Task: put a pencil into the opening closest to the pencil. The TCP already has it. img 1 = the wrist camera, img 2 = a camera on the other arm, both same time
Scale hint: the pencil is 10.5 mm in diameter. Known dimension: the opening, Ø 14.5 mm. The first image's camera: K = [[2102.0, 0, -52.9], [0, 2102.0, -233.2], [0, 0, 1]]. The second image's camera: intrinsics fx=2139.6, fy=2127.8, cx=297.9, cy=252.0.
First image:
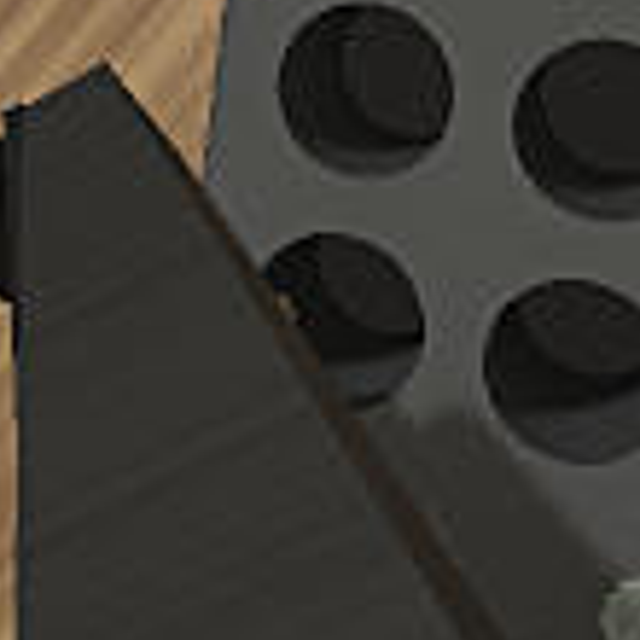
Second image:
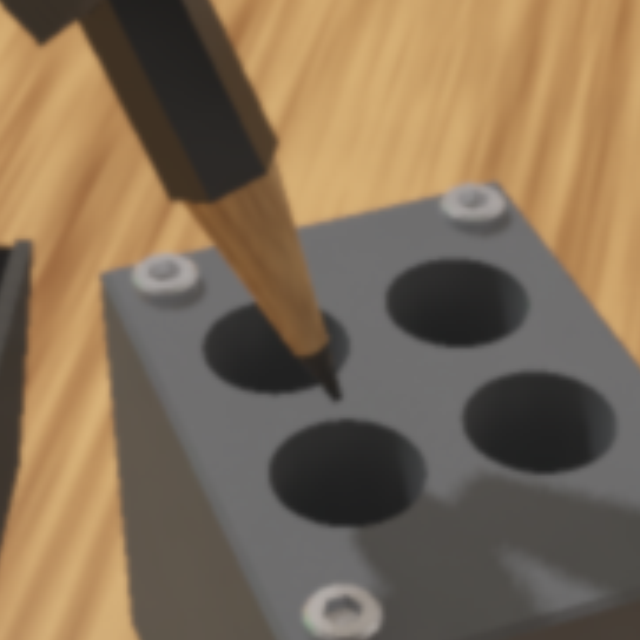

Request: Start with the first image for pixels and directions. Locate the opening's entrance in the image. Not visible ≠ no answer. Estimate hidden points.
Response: (335, 322)

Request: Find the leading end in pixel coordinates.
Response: (310, 330)

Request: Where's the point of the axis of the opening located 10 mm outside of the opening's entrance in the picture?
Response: (314, 345)

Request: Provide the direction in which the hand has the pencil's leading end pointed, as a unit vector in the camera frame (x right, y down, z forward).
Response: [0.56, 0.35, 0.75]

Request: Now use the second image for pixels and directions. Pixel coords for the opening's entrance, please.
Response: (347, 471)

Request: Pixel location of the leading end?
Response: (337, 398)

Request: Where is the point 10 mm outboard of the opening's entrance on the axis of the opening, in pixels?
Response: (347, 389)

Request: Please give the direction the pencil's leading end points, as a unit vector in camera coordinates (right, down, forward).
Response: [0.39, 0.81, 0.44]

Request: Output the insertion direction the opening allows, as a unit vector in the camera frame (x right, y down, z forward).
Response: [0.01, 0.80, 0.61]

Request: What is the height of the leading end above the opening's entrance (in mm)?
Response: 8.5 mm

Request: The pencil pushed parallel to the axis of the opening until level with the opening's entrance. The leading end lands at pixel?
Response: (337, 468)

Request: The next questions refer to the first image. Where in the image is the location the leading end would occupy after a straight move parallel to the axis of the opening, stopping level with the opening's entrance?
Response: (328, 311)

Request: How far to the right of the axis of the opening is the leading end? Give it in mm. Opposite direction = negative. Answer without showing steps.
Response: -0.5

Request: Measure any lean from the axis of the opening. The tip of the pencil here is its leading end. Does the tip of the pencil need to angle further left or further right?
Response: Further left

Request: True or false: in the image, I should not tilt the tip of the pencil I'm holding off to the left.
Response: False

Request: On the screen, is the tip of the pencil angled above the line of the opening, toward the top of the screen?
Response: No

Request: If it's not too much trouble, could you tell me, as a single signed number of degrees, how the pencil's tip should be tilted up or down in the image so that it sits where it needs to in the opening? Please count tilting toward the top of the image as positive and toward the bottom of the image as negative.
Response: +17°
